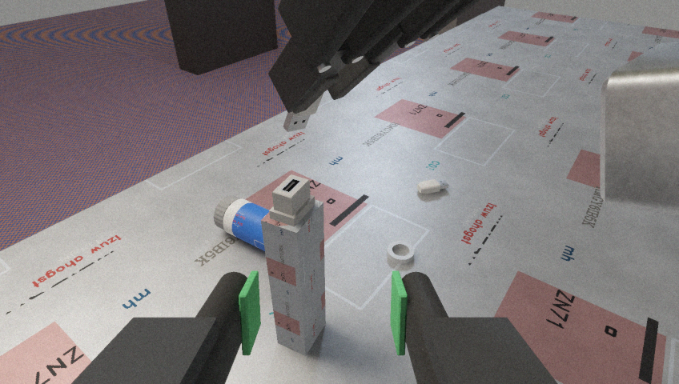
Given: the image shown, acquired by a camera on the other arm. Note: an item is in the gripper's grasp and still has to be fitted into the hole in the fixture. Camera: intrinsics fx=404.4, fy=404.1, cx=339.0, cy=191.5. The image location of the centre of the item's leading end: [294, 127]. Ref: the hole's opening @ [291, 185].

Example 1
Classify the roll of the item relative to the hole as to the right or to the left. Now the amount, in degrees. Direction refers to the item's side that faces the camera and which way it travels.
left, 22 degrees
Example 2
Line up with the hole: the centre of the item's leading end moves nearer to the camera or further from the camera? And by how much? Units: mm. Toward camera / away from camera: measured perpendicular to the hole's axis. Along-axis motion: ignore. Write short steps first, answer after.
Tip at [294, 127], hole at [291, 185]
Gap along the axis ≈ 37.9 mm
Pushed straight in, it lands at [297, 186]
Its miss has a component of 1.9 px nearer to the camera
Scale that way ≈ 0.99 px/mm
Offset = 1.9 / 0.99 = 1.9 mm
So: further, 1.9 mm
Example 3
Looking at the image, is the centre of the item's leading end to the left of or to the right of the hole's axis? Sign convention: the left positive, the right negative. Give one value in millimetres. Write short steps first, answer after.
Tip at [294, 127], hole at [291, 185]
Gap along the axis ≈ 37.9 mm
Pushed straight in, it lands at [297, 186]
Its miss has a component of 6.6 px to the right
Scale that way ≈ 1.73 px/mm
Offset = 6.6 / 1.73 = 3.8 mm
So: -3.8
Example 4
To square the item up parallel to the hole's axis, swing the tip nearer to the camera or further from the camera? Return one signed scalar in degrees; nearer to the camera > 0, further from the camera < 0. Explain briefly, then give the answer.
Tip at [294, 127]
10 mm back along its center line: [299, 112]
If it were straight, that would be at [292, 110]
The difference has a component of 1.5 px nearer to the camera
At about 0.84 px/mm, that's 1.5 / 0.84 = 1.8 mm
Its back end leans asin(1.8 / 10) = 10° that way, so its tip points further from the camera
So: +10
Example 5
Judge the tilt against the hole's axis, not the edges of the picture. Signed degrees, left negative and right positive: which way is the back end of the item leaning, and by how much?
+19°
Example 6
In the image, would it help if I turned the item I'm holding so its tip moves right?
Yes
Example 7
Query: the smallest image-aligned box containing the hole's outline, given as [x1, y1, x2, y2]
[281, 179, 300, 192]
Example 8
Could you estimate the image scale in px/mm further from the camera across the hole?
1.0
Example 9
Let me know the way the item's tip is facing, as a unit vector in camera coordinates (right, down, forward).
[-0.35, 0.67, 0.66]
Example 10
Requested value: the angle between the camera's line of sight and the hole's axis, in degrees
55 degrees
